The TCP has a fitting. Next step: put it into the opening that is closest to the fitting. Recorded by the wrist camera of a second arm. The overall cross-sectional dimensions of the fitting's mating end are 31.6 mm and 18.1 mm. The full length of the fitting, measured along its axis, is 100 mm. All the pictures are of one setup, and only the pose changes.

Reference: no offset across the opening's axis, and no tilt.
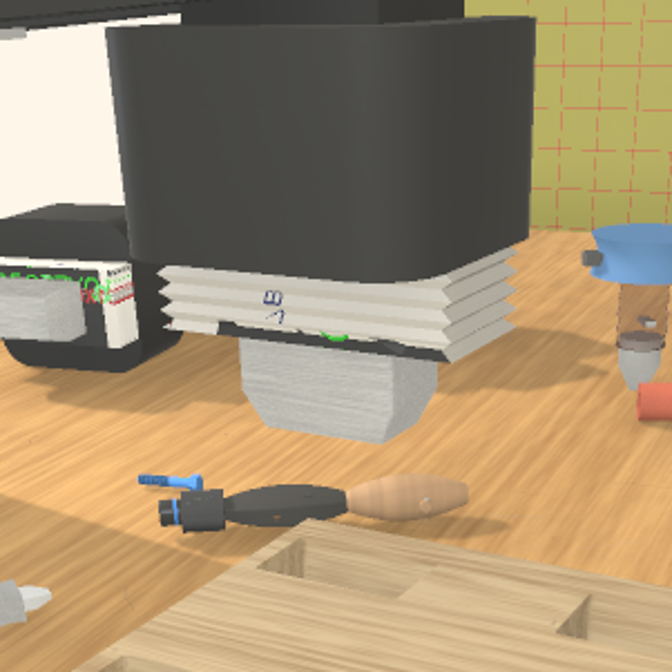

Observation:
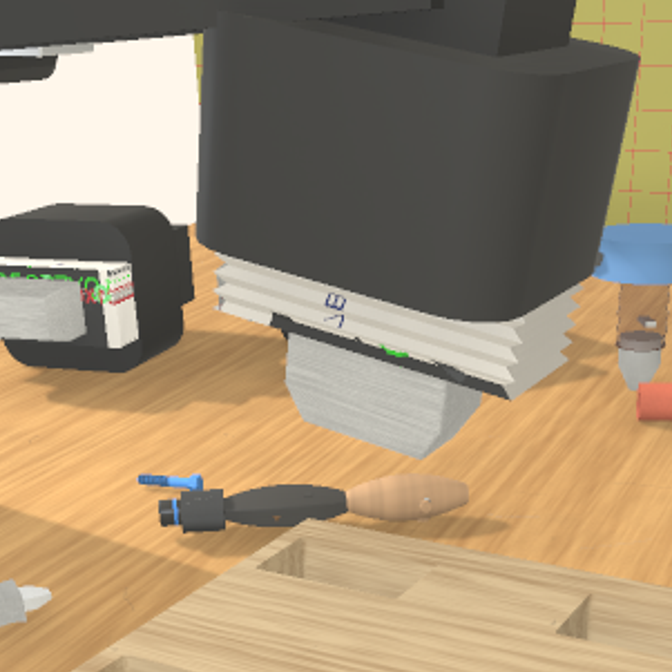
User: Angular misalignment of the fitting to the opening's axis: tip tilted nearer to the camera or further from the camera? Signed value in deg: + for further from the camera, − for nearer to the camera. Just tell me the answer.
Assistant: +5

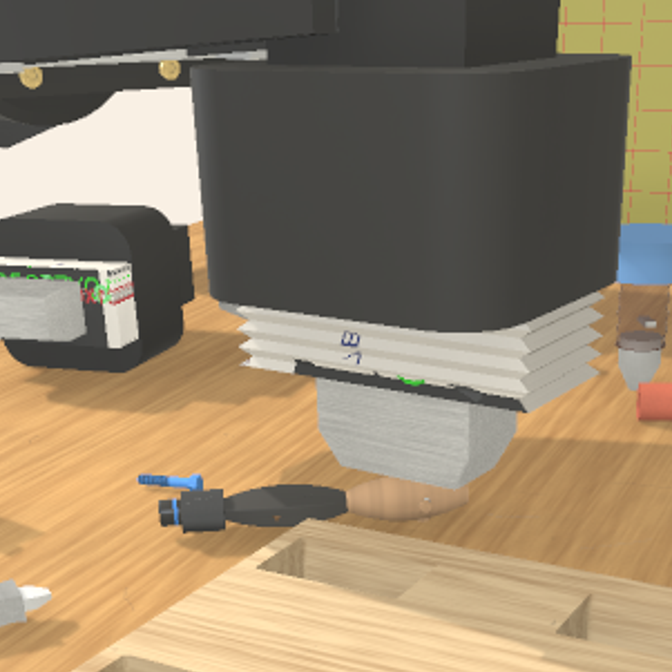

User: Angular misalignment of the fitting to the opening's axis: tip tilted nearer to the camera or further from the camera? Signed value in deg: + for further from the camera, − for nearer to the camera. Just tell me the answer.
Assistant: 0

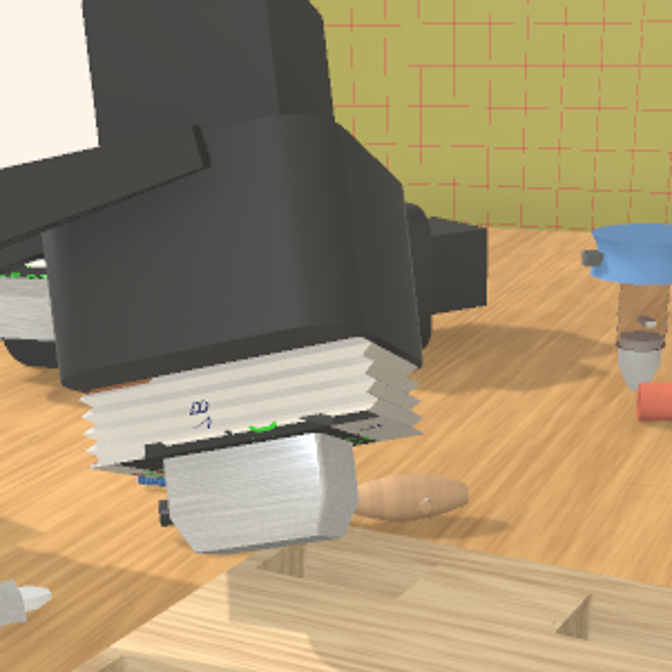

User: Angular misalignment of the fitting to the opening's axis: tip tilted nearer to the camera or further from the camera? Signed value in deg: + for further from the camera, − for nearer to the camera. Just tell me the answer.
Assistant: -27

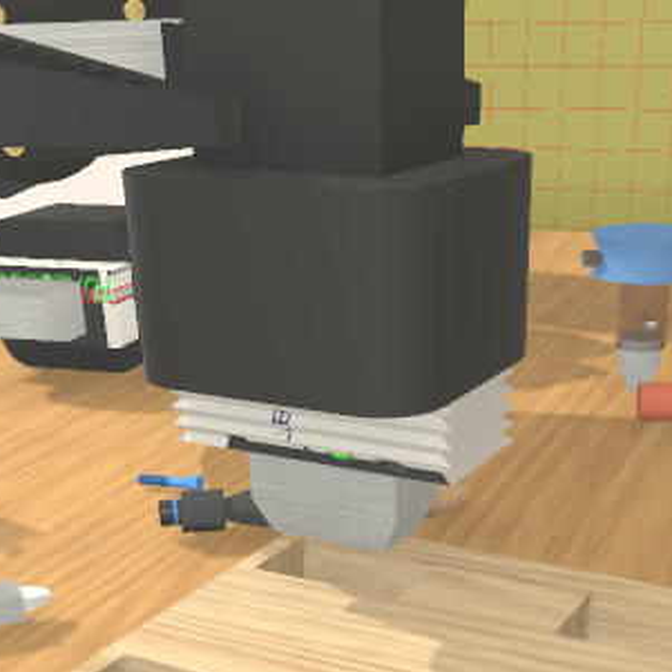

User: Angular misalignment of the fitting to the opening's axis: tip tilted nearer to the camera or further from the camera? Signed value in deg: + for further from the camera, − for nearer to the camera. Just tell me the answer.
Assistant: 0

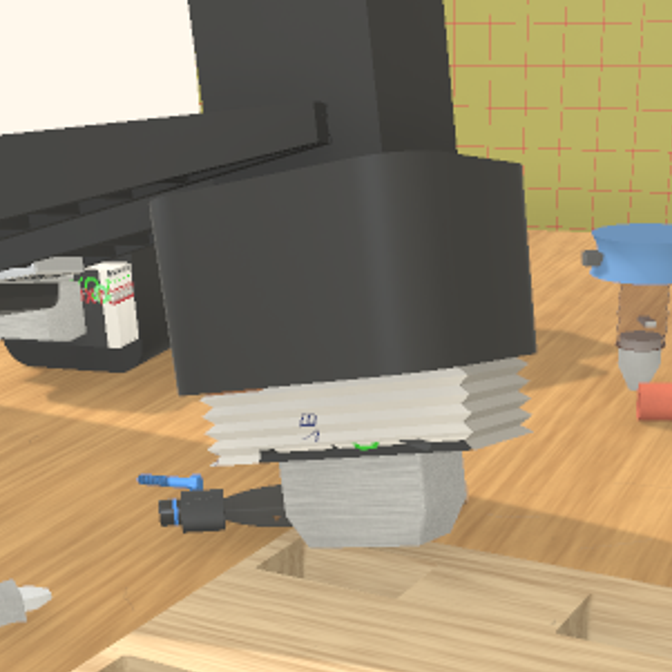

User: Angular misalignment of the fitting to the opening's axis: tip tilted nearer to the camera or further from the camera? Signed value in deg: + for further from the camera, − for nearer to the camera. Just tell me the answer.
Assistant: -14

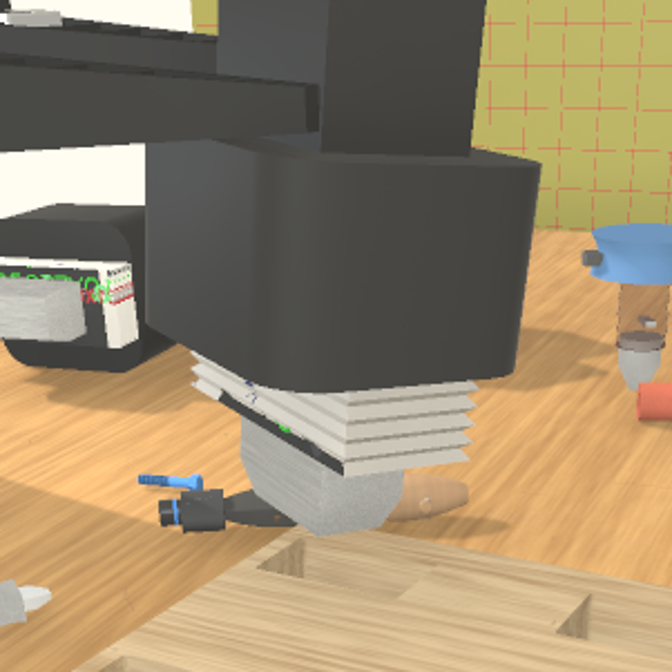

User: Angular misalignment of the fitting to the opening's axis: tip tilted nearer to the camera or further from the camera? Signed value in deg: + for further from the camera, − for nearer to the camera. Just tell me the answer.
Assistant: -1

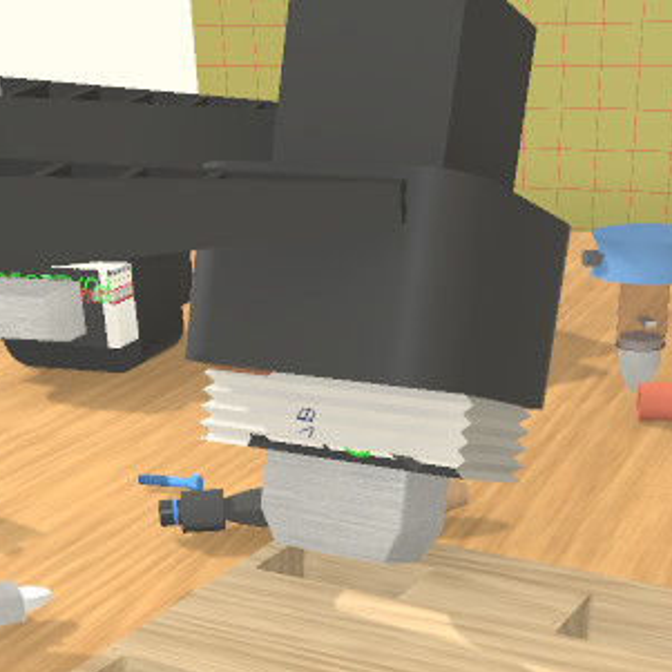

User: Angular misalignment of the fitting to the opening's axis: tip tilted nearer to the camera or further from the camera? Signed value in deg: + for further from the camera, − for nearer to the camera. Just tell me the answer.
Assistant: -17
